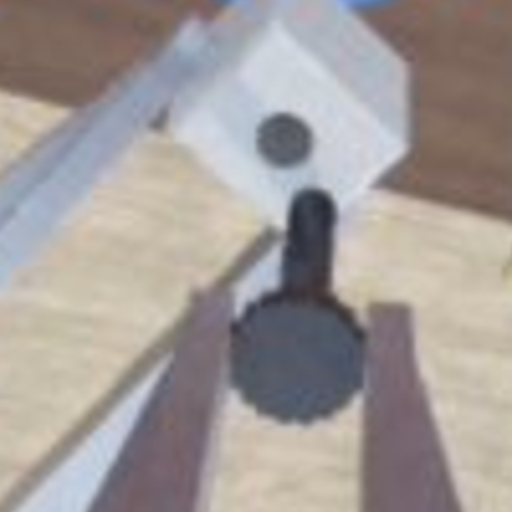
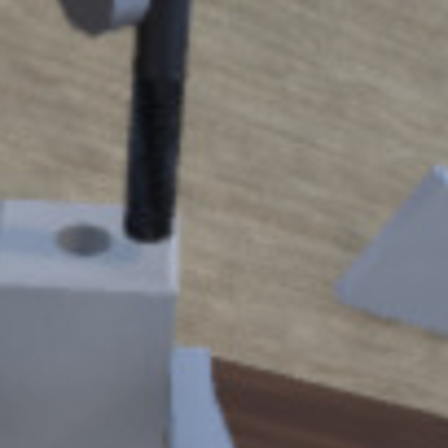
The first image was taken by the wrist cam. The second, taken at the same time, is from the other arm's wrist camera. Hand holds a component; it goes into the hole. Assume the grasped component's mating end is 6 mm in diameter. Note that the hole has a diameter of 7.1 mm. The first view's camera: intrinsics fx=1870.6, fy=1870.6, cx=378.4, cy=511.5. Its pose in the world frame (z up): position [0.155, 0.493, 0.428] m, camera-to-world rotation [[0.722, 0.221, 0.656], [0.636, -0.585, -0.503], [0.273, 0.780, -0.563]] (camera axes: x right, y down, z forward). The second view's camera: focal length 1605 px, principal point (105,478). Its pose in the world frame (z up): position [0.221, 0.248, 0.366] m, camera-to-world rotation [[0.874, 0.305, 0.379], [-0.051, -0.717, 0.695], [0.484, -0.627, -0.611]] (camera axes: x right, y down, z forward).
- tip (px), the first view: (313,208)
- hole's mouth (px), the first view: (284,141)
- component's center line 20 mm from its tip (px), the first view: (305,283)
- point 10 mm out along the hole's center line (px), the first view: (279,174)
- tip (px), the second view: (148,232)
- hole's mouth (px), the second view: (83,240)
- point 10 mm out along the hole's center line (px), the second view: (86,165)
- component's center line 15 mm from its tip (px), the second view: (156,114)
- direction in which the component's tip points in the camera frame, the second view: [-0.04, 0.76, 0.65]
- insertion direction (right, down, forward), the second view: [-0.04, 0.76, 0.65]
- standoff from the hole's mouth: 3 mm
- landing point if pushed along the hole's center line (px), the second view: (146,255)
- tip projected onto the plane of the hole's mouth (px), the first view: (314,198)
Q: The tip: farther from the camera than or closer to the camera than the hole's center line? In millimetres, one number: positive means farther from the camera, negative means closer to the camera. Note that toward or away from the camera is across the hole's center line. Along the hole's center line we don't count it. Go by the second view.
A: -3
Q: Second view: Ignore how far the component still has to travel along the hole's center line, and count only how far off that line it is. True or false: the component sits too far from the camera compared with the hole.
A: False
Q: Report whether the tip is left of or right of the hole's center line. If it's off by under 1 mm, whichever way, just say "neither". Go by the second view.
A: right
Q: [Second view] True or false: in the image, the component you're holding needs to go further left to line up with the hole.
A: True
